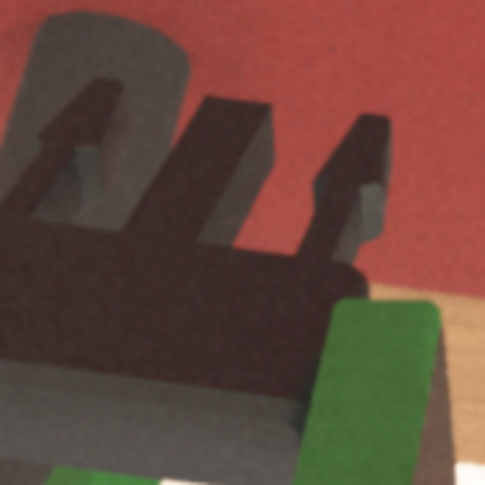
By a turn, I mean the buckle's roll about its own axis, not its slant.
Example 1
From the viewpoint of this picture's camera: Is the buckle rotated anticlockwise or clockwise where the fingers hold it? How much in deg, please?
clockwise, 5°
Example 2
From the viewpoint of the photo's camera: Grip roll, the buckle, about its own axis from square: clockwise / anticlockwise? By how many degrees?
clockwise, 5°
